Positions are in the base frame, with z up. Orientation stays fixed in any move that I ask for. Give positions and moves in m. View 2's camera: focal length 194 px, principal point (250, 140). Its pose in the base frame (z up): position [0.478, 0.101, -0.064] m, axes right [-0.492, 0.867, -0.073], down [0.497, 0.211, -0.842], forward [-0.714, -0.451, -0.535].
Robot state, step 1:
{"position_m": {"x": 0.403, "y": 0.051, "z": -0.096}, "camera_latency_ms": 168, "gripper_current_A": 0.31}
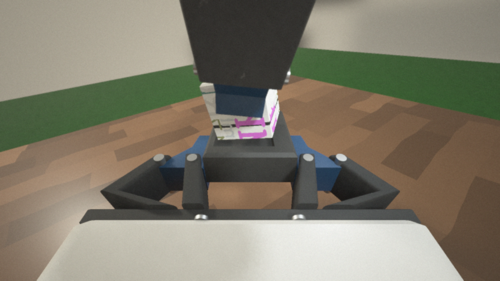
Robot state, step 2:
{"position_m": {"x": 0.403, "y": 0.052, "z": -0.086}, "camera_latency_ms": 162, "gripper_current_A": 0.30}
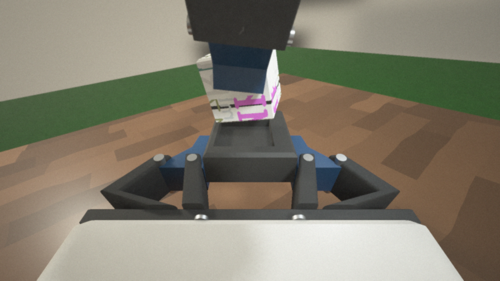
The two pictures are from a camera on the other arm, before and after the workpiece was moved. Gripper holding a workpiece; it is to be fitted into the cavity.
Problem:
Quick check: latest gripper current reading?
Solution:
0.30 A
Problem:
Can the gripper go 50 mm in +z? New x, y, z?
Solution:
{"x": 0.403, "y": 0.052, "z": -0.036}
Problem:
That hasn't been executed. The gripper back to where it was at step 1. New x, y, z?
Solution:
{"x": 0.403, "y": 0.051, "z": -0.096}
